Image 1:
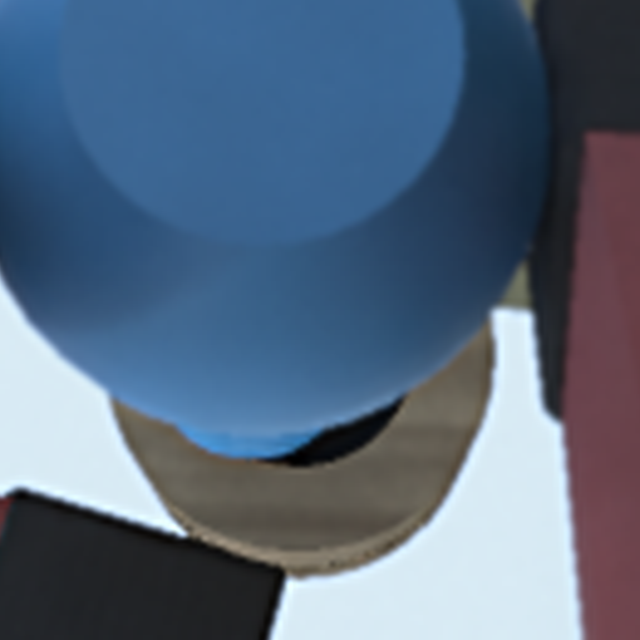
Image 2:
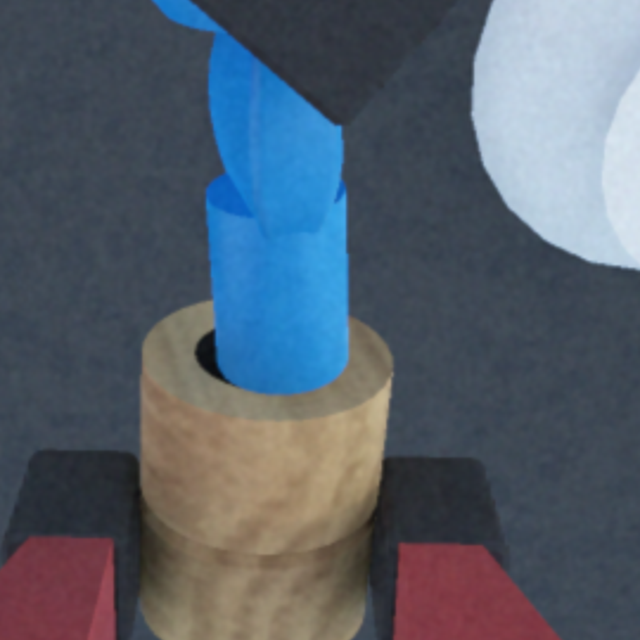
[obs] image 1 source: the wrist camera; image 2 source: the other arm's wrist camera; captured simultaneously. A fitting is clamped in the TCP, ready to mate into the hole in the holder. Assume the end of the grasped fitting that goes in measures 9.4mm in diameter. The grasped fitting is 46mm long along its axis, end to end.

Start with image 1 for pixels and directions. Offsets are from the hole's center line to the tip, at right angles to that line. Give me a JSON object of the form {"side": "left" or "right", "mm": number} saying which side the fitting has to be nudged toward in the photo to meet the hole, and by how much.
{"side": "right", "mm": 2.3}
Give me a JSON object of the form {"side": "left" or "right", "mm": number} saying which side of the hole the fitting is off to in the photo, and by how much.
{"side": "left", "mm": 2.3}
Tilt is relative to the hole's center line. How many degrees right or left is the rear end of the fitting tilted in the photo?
2° right.
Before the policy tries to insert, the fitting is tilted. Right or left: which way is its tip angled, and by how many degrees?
Left, 2 degrees
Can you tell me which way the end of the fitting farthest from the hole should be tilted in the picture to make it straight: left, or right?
Left
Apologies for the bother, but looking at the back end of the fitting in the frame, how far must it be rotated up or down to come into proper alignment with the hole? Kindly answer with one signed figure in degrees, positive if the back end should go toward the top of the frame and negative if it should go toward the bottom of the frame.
-5°
